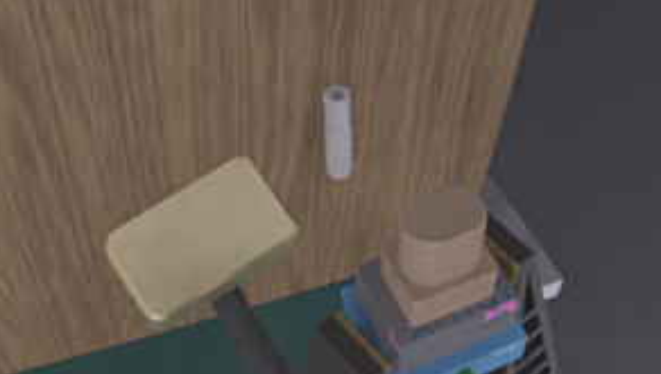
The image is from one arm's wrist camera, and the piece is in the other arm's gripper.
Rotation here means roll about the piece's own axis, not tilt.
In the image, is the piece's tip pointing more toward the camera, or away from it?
toward
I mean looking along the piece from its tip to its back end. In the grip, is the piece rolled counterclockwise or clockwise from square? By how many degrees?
clockwise, 15°
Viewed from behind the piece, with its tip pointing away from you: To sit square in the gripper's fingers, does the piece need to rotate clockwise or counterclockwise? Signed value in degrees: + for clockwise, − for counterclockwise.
15
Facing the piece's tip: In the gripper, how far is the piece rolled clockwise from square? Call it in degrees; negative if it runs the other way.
15
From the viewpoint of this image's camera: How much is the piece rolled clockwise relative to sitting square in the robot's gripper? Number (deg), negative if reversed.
15
